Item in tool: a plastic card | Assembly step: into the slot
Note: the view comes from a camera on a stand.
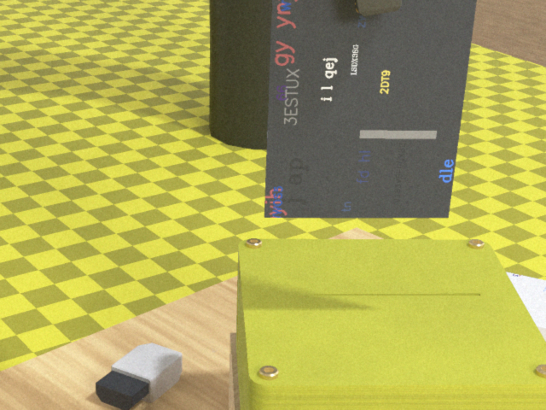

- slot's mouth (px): (397, 294)
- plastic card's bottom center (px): (356, 217)
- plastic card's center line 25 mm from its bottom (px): (363, 139)
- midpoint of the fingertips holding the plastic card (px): (375, 6)
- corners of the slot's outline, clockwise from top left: (316, 293), (476, 293), (477, 295), (316, 295)
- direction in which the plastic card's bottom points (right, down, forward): [-0.04, 0.88, 0.48]
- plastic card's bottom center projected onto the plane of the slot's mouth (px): (348, 328)
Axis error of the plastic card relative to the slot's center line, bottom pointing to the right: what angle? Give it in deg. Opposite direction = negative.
-1
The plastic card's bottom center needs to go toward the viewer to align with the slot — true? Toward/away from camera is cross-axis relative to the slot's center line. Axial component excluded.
no
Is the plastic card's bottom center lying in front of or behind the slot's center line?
in front
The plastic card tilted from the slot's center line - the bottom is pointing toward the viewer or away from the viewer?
away
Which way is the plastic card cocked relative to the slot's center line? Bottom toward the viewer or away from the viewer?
away
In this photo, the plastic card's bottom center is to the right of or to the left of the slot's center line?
left
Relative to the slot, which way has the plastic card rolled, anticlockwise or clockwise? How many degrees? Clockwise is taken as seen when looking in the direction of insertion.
0 deg
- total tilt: 5 deg
